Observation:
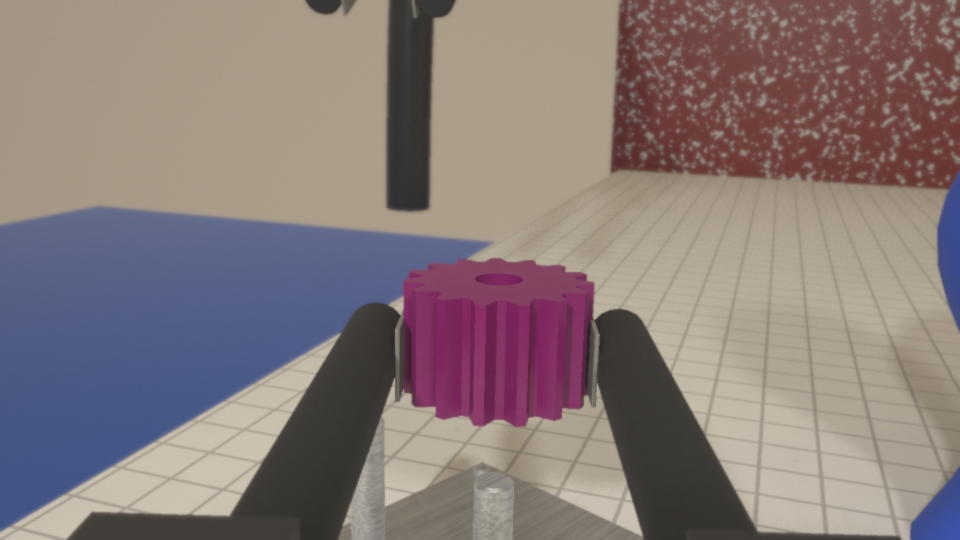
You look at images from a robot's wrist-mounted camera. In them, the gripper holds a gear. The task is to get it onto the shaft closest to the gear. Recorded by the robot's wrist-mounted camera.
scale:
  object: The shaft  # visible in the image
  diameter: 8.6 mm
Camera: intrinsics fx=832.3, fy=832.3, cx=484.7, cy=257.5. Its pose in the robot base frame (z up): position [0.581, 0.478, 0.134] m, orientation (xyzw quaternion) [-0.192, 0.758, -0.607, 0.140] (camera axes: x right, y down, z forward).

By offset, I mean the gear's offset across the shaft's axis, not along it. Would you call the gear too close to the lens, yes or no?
No

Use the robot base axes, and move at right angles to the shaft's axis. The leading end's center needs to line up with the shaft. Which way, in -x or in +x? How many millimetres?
-x, 1.3 mm

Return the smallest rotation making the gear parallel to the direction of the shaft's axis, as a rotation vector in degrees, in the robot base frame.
[0, 0, 0]

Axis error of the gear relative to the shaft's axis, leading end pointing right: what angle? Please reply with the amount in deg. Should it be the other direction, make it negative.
0

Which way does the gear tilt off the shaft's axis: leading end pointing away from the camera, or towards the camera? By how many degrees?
0°

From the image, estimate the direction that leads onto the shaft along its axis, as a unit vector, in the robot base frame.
[0.00, 0.00, -1.00]

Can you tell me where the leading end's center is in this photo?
(496,388)

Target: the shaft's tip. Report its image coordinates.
(494,480)

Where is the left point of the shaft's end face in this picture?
(477,479)

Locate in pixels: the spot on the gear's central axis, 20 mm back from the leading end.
(498,296)

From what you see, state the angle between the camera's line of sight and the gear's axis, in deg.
68°

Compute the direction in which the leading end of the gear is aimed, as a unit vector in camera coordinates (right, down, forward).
[-0.02, 0.97, 0.22]

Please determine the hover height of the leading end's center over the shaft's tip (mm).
19.5 mm

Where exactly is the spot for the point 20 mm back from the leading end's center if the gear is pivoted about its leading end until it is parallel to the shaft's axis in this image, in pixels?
(498,296)

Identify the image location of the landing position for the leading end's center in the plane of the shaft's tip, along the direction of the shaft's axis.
(494,473)
